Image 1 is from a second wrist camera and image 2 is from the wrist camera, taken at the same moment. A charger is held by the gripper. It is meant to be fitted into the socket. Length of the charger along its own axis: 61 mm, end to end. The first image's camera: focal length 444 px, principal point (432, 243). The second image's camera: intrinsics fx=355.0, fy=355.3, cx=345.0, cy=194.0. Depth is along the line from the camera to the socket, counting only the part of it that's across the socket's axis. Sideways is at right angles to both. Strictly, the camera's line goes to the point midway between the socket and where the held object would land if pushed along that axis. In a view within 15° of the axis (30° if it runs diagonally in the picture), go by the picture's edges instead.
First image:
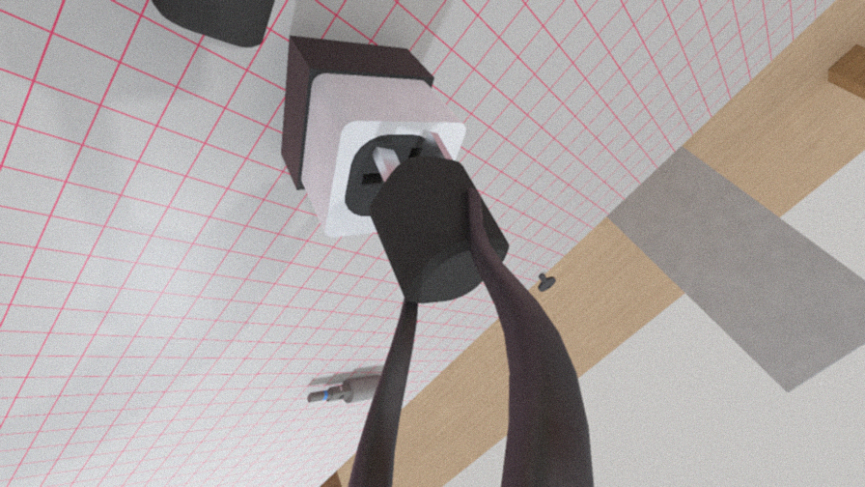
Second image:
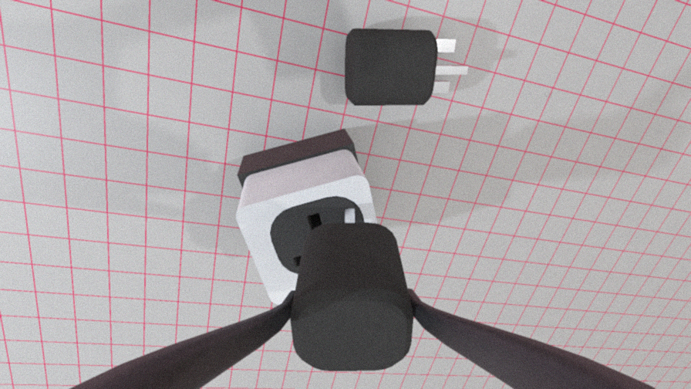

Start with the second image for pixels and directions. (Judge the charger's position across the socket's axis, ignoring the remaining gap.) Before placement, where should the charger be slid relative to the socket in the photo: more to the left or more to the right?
It should be slid more to the left.

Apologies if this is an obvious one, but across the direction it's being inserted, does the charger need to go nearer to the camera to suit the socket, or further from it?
further

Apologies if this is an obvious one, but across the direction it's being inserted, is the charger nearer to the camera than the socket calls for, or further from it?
nearer

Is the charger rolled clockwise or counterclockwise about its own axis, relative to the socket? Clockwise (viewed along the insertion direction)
Clockwise

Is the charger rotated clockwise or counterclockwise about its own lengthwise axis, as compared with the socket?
Clockwise

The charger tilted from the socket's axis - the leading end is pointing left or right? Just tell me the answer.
Right
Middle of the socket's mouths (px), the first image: (389, 177)
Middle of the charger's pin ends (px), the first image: (397, 153)
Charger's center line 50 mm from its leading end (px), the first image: (447, 252)
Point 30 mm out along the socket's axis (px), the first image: (418, 224)
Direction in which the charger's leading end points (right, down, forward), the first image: [-0.39, -0.79, 0.47]
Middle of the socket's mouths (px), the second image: (320, 237)
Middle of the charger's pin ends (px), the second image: (350, 230)
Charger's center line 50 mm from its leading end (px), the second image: (351, 312)
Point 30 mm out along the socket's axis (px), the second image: (327, 278)
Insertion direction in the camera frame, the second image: [-0.16, -0.41, 0.90]
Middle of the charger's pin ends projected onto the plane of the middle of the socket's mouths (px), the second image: (349, 227)
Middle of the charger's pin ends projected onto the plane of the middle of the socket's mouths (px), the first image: (395, 150)
